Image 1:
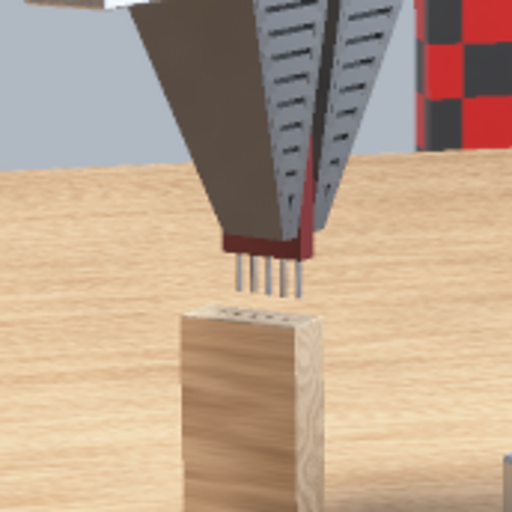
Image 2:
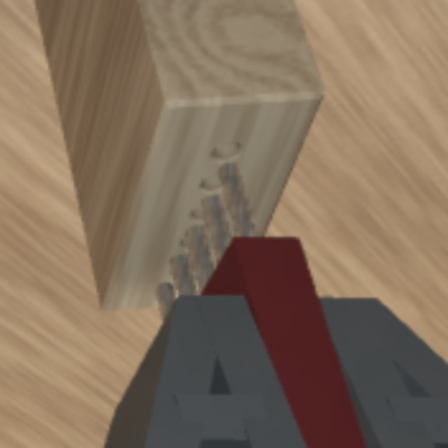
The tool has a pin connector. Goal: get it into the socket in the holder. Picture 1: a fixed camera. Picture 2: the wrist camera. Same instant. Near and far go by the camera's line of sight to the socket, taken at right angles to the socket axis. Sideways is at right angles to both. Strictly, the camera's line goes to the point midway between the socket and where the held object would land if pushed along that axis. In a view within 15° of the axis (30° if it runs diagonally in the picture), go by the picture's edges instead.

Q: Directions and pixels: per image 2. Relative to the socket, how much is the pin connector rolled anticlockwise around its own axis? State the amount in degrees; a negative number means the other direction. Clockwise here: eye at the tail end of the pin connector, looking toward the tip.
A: -6
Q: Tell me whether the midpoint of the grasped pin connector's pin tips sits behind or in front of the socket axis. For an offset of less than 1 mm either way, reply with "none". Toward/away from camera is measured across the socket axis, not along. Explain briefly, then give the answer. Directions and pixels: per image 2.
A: Image 2: tip at (194, 231), socket at (204, 214)
Image 1: tip at (268, 294), socket at (251, 315)
Let g be the gap along the axis, d the offset away from image 2's camera, and s the offset to the right in image 2
s ≈ -1.0 mm
In image 2 it looks 1.1 mm out along the axis: 0.8 g + 0.6 d = 1.1
In image 1 it looks 3.4 mm across the axis (right is positive): -0.99 d - 0.14 s = 3.4
Solving: g = 3.8 mm, d = -3.3 mm
Answer: in front
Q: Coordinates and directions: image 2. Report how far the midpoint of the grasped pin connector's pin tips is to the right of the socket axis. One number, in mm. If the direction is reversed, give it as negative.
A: -1.0
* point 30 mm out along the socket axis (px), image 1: (248, 160)
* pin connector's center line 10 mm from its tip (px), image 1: (267, 243)
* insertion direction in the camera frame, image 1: [0.01, 0.97, 0.22]
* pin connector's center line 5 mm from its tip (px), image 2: (208, 284)
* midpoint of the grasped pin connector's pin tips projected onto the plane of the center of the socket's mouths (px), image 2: (183, 192)
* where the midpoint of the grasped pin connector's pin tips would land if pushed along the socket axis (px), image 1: (269, 314)
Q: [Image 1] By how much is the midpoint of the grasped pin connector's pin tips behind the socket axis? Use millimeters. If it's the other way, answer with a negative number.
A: 0.5
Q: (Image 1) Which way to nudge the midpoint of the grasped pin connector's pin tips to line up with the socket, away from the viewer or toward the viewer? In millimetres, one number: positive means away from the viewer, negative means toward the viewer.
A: -0.5
